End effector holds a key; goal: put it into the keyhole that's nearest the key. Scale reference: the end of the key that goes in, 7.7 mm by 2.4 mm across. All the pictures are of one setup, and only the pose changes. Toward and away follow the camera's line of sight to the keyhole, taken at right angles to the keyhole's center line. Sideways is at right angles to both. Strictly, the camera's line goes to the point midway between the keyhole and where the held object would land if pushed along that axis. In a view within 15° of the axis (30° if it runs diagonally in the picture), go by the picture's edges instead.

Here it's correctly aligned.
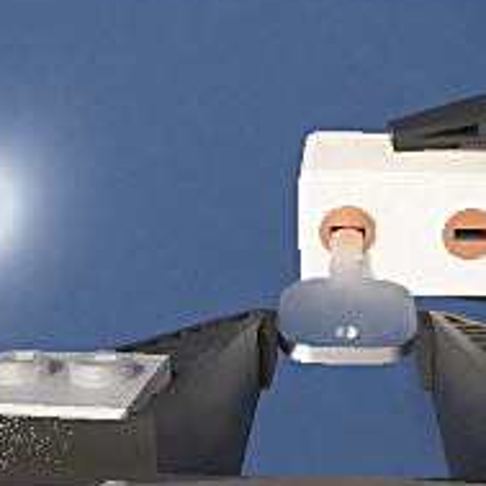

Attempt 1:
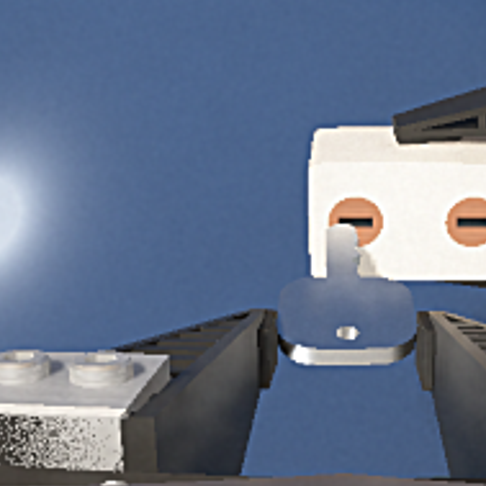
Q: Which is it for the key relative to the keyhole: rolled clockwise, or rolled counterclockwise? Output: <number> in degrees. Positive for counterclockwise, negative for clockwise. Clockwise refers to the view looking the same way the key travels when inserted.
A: -1

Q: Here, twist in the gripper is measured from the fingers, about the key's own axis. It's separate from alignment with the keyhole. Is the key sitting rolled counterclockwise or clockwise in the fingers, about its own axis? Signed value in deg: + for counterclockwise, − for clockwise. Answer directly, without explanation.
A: 0

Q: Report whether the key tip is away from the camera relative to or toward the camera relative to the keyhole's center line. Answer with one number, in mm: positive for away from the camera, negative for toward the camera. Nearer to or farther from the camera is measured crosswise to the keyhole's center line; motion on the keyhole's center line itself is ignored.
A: -3

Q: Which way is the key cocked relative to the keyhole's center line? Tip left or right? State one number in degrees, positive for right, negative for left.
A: -2

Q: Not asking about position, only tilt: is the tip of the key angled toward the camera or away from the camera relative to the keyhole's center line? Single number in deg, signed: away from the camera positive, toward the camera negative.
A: -2

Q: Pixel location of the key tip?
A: (342, 227)

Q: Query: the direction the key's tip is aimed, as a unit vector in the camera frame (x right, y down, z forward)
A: [-0.04, -0.54, 0.84]

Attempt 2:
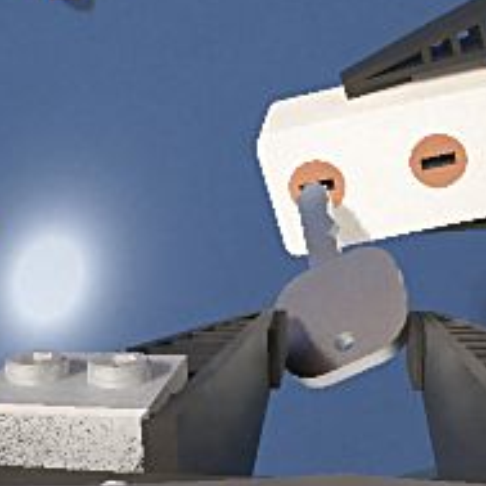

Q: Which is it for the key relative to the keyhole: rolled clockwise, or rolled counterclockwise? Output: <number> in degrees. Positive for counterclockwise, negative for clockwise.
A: +13

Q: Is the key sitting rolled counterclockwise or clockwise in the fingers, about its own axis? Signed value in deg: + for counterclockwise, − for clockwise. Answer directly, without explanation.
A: +26

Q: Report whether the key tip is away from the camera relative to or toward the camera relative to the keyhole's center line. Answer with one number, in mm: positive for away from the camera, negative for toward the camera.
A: -3

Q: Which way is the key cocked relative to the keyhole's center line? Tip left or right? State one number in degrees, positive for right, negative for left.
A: -13

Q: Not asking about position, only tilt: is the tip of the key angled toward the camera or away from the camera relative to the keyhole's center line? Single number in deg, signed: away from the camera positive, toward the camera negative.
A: -16

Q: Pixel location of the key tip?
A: (311, 186)

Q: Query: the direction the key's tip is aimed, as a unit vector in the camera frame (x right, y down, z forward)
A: [-0.19, -0.74, 0.64]

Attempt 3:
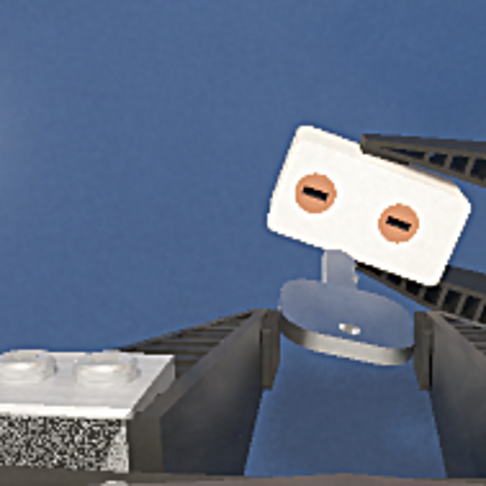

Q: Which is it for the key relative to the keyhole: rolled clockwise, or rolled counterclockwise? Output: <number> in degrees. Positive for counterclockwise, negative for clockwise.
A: +7

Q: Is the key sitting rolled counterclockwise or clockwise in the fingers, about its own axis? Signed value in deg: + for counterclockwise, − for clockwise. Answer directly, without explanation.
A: -14

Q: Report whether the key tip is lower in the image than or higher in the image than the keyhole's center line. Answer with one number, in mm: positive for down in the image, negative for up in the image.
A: -3

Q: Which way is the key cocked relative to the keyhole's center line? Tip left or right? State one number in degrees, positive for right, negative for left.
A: 0

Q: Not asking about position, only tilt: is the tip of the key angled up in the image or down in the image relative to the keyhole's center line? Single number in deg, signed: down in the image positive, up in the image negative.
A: 0

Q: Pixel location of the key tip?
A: (338, 254)

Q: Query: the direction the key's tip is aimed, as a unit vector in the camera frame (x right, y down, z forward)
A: [-0.06, -0.40, 0.91]

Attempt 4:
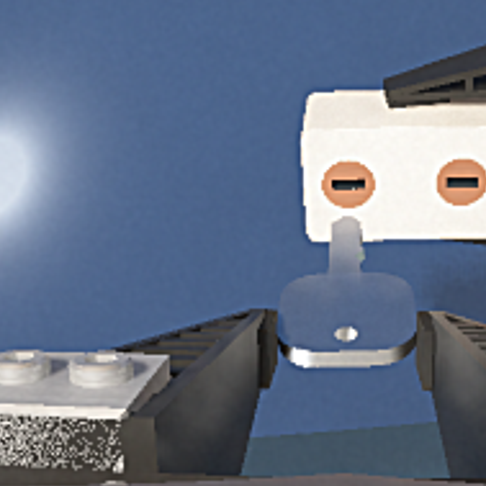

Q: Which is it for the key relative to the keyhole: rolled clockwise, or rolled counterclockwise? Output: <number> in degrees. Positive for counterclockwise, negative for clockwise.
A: 0

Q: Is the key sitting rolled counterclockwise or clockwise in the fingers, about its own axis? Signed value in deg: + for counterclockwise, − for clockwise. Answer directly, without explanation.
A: +3

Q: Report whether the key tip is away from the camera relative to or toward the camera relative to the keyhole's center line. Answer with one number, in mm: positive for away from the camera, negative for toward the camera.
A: 0

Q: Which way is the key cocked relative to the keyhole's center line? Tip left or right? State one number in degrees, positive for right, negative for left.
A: 0

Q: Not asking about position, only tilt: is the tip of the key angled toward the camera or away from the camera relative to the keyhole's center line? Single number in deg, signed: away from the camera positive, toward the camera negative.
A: 0

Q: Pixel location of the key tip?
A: (347, 220)

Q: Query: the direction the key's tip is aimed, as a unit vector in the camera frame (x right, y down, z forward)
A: [-0.01, -0.58, 0.82]

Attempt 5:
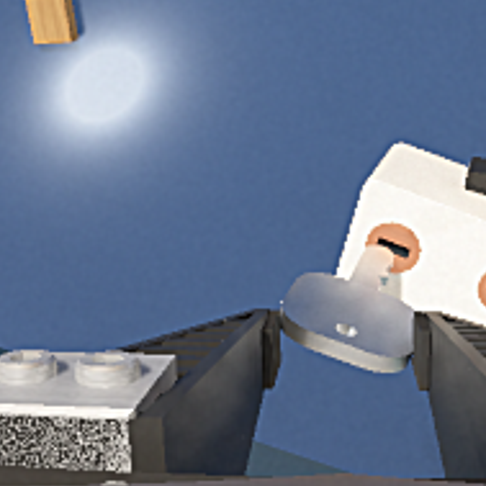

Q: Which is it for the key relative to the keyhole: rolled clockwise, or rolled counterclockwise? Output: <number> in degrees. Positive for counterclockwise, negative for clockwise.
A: 0

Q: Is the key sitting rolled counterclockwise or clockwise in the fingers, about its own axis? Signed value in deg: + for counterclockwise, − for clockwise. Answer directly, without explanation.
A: -16

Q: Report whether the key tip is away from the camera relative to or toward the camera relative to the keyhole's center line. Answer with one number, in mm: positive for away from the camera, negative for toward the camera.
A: 0

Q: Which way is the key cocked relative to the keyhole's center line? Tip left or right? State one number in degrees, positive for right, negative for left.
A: -2

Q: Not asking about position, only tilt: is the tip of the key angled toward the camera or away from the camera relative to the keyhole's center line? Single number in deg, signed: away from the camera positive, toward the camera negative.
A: +7

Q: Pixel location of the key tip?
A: (382, 251)

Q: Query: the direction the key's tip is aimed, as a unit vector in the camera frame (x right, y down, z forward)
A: [0.18, -0.42, 0.89]
